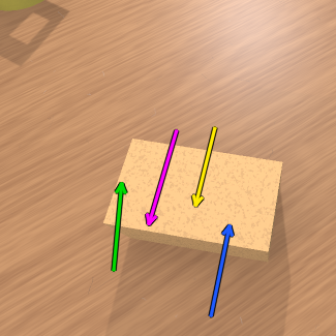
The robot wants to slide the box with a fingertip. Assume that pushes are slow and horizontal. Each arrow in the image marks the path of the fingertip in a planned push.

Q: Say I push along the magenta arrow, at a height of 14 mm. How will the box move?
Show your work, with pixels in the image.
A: The push goes from (176, 131) to (149, 223).
In the image, it goes mostly down.
The center of mass is at (202, 202).
The push's line passes left of the center of mass.
Pushing down, left of the center of mass, turns it counterclockwise.
Answer: It slides, and turns counterclockwise by about 45° (seen from above).
